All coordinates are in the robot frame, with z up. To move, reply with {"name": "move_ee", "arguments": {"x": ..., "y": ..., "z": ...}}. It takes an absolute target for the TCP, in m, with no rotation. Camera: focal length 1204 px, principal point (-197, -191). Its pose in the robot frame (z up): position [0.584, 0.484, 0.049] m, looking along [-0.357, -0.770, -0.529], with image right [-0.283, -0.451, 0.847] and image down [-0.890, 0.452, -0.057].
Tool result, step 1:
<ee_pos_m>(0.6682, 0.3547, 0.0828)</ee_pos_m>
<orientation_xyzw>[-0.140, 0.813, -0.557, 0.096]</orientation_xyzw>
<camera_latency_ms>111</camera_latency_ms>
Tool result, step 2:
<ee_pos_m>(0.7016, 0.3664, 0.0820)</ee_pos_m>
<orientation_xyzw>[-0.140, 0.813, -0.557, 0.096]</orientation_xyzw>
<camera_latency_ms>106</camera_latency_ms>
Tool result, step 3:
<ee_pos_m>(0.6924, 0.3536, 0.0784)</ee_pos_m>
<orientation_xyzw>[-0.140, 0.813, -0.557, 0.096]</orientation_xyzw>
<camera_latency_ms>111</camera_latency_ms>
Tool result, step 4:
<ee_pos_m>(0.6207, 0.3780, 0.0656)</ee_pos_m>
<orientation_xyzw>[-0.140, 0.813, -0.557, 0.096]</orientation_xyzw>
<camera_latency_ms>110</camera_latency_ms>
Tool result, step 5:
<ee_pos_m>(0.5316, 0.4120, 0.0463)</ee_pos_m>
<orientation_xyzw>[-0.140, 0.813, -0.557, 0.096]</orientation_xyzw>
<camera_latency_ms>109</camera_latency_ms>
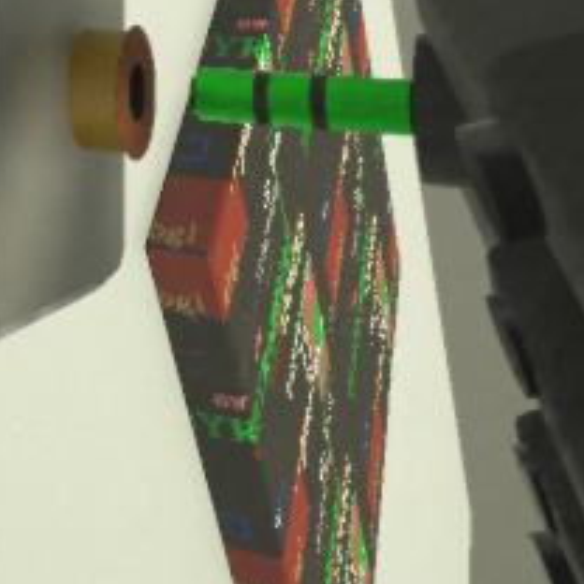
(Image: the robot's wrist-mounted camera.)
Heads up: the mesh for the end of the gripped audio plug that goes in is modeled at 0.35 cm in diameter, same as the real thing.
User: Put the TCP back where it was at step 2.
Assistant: {"name": "move_ee", "arguments": {"x": 0.7016, "y": 0.3664, "z": 0.0820}}
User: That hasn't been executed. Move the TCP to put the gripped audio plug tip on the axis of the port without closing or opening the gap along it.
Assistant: {"name": "move_ee", "arguments": {"x": 0.5315, "y": 0.4122, "z": 0.0463}}
